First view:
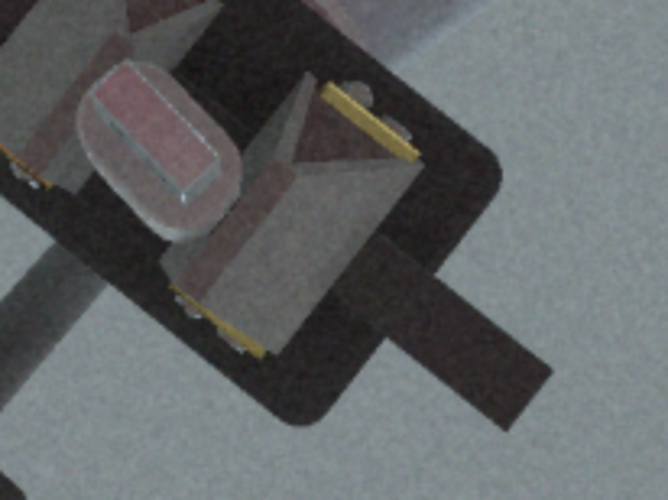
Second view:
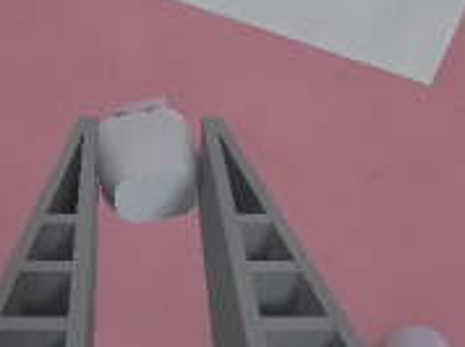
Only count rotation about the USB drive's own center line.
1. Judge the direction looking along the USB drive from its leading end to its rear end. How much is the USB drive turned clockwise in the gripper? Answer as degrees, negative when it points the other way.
8.3
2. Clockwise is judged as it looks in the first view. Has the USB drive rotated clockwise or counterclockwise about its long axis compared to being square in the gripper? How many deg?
clockwise, 8.3°
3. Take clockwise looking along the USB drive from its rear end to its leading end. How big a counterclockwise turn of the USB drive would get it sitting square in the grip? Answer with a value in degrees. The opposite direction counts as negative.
-8.3
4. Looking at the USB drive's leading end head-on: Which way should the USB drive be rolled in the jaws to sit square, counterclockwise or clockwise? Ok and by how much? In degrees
counterclockwise, 8.3°
